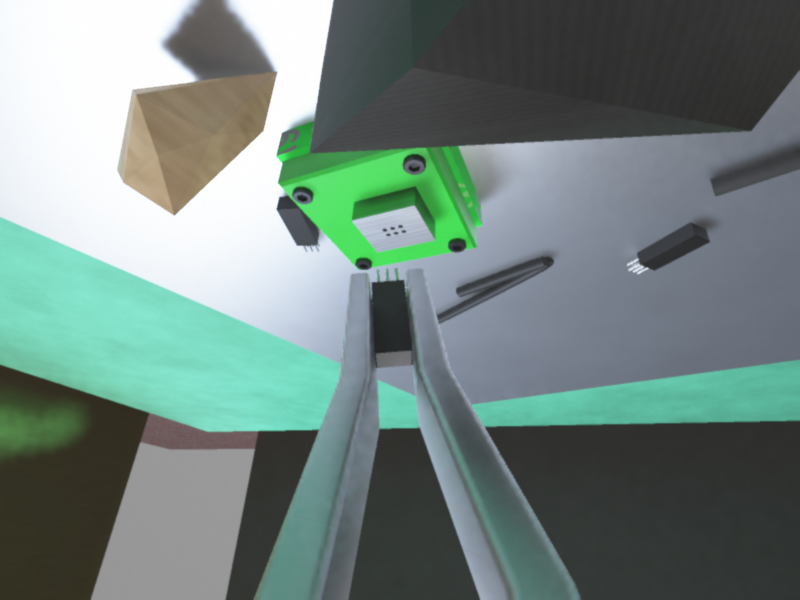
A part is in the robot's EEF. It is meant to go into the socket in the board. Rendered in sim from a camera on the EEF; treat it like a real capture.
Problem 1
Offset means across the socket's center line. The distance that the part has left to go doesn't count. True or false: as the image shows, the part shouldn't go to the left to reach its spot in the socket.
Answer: True
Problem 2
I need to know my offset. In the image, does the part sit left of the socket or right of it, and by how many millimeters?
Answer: Left of it, 1 mm
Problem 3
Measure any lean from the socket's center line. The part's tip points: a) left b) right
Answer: a
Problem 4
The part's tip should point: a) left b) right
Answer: b
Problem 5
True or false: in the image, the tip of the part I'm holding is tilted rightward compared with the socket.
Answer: False
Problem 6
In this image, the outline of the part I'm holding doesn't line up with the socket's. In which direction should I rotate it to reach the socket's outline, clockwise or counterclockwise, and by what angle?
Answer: Counterclockwise, 21.2°.
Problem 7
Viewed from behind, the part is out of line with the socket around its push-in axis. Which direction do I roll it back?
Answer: Counterclockwise
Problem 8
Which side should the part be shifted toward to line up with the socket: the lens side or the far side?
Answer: the far side
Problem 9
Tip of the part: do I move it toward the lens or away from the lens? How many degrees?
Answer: Toward the lens, 17.3°
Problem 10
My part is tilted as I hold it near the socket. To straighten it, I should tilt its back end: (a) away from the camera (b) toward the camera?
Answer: a
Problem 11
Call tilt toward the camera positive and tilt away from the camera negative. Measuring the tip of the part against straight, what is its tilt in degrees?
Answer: -17.3°
